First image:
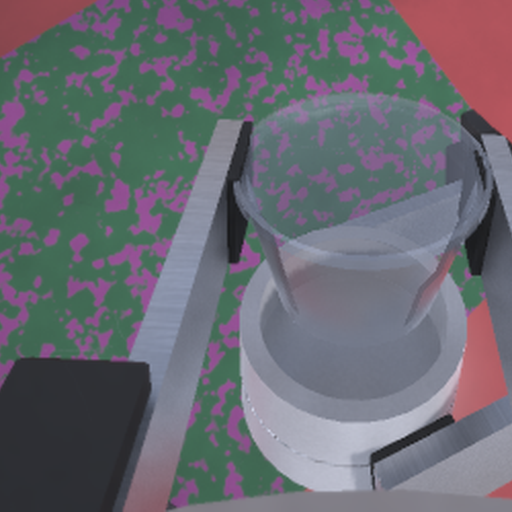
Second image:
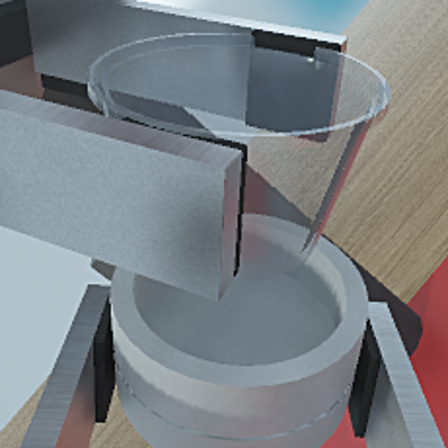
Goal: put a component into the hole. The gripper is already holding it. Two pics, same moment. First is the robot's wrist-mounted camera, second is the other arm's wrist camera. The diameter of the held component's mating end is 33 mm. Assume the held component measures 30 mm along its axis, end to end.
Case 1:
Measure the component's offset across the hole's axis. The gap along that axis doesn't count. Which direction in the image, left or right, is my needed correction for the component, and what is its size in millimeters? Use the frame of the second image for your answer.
Right, 3 mm
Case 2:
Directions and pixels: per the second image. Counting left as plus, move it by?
-3 mm
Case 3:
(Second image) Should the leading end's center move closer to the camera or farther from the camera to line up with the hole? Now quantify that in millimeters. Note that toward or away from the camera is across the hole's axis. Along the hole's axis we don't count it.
1 mm closer
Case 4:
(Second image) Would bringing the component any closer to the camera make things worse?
No
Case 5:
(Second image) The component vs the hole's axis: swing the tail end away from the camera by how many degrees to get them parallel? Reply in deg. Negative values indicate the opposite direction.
-1
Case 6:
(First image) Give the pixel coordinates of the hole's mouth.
(354, 307)
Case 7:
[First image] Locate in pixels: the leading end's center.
(356, 275)
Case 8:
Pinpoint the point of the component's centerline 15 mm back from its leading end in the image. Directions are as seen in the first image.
(359, 220)
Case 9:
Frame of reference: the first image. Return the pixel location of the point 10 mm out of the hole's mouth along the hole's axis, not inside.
(356, 274)
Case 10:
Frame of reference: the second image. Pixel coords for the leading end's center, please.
(230, 225)
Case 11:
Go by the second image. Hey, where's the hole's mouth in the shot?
(239, 282)
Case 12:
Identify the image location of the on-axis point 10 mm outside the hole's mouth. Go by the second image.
(243, 241)
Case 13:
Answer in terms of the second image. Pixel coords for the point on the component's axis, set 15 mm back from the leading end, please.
(234, 153)
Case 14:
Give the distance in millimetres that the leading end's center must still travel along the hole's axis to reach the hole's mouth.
13 mm
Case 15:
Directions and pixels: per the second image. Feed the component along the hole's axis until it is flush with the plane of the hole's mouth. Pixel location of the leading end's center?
(226, 278)
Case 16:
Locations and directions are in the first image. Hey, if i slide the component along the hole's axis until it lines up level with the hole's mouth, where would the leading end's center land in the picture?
(353, 319)
